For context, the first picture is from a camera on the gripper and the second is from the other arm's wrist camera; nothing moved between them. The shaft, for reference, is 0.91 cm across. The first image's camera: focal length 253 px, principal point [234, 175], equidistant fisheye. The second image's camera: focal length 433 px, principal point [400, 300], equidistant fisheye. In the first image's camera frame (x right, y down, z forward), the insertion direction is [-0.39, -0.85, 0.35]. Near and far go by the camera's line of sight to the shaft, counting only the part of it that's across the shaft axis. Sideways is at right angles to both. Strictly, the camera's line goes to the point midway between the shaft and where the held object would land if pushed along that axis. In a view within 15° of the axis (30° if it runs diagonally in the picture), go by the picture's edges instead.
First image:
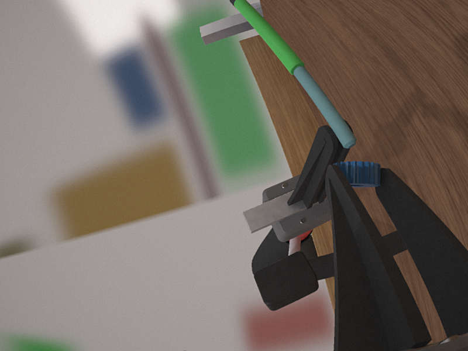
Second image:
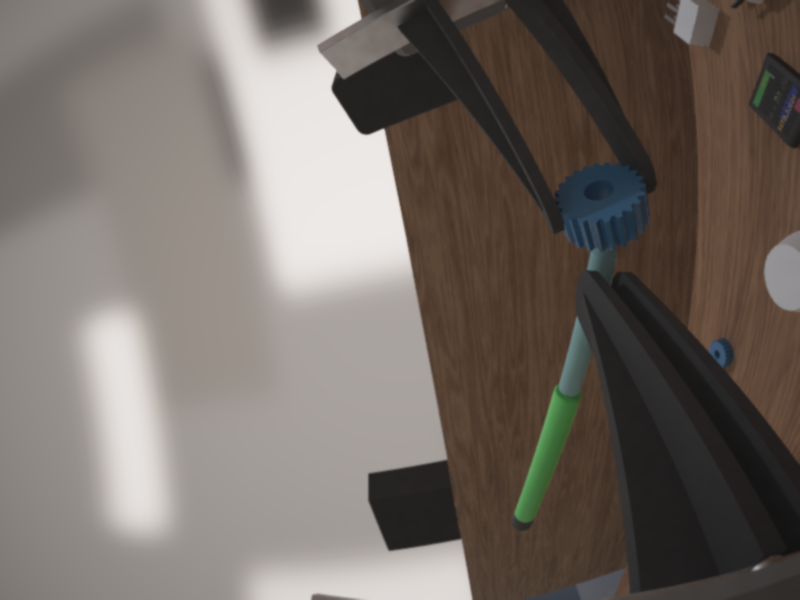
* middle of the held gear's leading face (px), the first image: [356, 165]
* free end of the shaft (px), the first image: [351, 145]
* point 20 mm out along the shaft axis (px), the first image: [369, 175]
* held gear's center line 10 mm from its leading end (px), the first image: [356, 182]
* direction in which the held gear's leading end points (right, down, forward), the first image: [0.06, -0.99, 0.10]
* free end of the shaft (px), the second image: [605, 247]
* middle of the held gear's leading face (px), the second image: [605, 219]
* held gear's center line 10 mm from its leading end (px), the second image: [599, 194]
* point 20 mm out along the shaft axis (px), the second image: [616, 189]
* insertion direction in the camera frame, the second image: [0.02, 0.85, 0.53]
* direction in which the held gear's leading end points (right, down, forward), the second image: [0.48, 0.61, 0.63]
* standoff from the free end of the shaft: 10.8 mm
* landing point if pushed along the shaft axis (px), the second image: [599, 250]
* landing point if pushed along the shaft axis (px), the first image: [346, 149]
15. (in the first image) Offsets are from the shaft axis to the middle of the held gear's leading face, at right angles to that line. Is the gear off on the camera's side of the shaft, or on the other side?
the other side
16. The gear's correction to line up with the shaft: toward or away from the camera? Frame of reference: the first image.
Toward
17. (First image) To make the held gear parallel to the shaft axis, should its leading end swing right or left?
left
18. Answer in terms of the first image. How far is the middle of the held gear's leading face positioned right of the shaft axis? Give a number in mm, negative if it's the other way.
-3.7
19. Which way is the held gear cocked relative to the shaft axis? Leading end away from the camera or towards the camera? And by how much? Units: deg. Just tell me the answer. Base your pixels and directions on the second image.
away, 25.3°
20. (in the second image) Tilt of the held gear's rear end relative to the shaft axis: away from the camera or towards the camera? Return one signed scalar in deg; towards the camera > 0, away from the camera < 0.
+25.3
